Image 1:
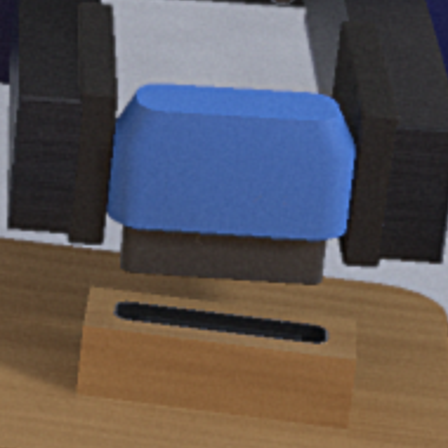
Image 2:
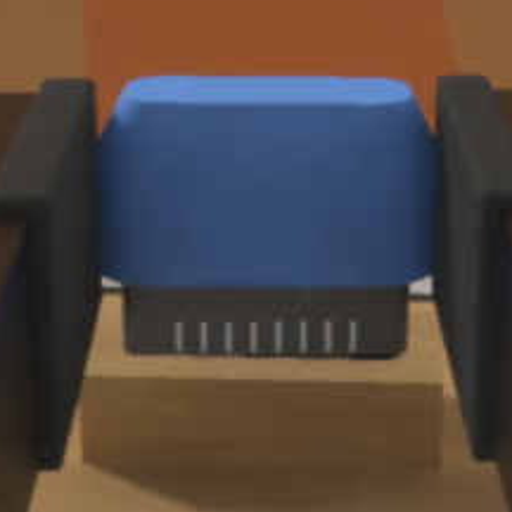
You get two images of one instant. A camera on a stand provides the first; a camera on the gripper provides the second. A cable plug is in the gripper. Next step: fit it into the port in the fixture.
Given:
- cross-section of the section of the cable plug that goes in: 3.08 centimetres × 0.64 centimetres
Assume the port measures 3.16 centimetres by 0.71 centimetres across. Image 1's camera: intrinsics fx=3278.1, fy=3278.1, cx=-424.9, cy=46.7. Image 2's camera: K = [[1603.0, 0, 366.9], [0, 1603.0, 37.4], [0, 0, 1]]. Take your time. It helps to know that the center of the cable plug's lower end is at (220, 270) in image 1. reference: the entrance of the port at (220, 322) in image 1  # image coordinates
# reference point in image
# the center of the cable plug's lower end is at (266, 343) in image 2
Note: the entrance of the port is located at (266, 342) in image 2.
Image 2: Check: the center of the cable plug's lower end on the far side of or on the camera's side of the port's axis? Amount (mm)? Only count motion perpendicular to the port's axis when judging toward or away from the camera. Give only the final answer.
camera's side, 8.9 mm
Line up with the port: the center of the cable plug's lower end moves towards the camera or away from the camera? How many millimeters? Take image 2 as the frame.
away, 8.9 mm
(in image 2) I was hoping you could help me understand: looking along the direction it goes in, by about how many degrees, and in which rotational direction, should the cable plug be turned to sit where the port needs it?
5° clockwise
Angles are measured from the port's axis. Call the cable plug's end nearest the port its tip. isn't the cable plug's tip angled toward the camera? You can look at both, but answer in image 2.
yes
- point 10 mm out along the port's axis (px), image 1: (227, 261)
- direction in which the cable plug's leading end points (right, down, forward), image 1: [-0.01, 0.91, 0.41]
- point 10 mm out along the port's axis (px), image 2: (264, 264)
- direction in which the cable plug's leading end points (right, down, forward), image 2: [-0.03, 0.97, 0.24]
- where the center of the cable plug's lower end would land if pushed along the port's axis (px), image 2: (266, 383)
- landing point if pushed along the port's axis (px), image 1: (216, 300)
